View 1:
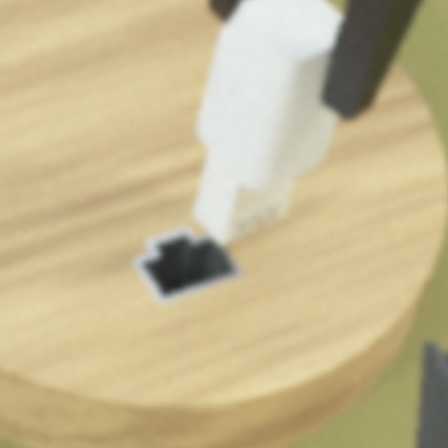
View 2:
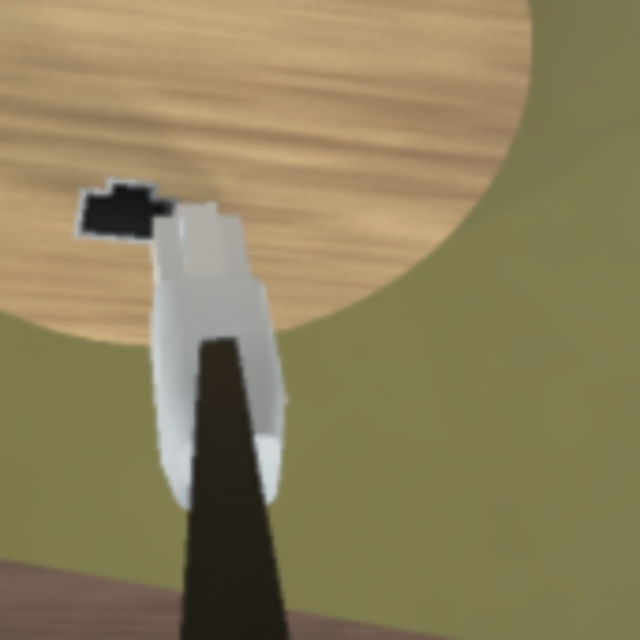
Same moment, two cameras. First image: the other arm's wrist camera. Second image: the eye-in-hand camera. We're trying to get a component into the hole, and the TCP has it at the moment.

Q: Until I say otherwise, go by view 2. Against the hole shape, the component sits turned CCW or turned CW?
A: CCW
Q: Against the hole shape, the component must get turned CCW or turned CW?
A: CW
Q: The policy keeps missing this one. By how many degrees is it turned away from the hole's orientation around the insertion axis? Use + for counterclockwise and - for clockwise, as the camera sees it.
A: 7°
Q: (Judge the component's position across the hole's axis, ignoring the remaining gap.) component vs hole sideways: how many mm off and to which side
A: 9.2 mm, right
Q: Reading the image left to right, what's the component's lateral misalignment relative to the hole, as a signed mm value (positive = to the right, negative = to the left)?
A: +9.2 mm
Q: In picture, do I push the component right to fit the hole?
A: No
